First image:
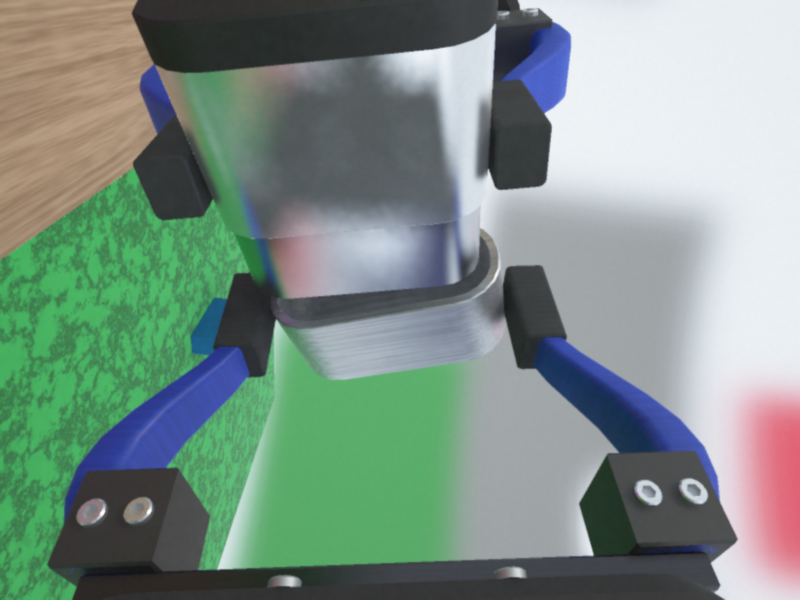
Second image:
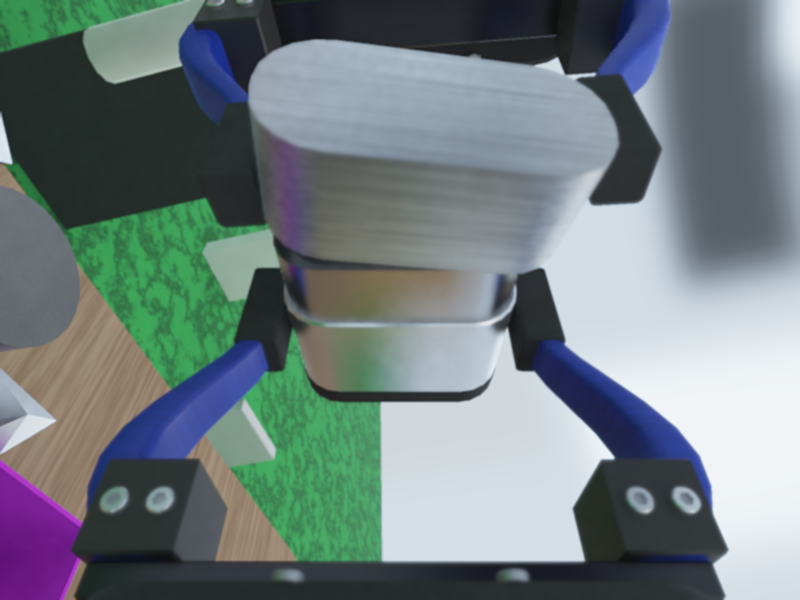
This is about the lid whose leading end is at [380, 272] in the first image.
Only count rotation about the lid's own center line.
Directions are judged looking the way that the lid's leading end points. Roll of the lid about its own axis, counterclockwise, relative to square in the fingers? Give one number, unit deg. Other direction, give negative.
-1
